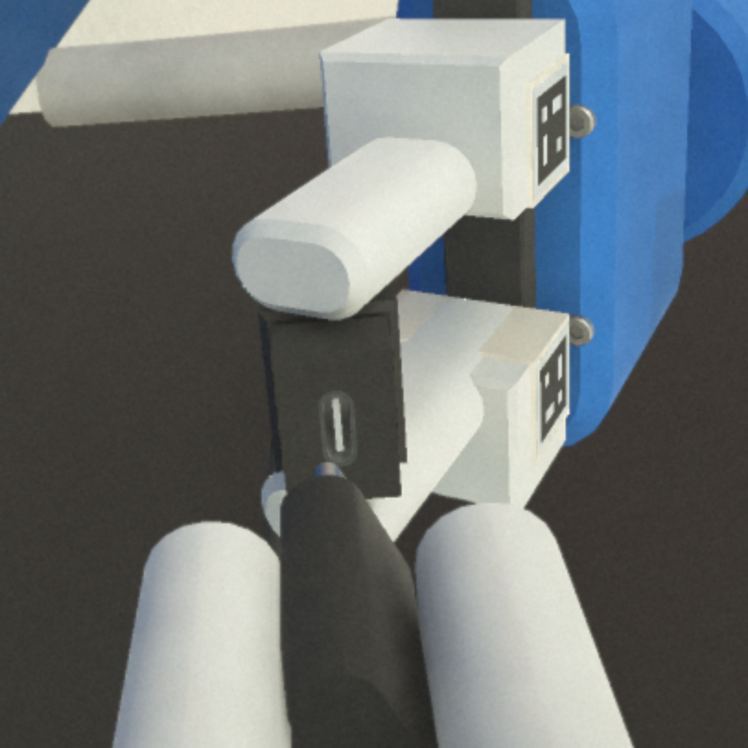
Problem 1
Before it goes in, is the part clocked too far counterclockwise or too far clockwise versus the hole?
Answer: counterclockwise
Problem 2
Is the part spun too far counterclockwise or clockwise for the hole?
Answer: Counterclockwise
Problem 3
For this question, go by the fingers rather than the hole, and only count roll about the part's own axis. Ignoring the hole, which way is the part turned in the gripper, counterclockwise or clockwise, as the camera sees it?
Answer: It's turned counterclockwise in the gripper.
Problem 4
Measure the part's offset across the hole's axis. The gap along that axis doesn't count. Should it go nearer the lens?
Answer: No
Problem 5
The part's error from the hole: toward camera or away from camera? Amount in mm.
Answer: Toward camera, 4 mm.
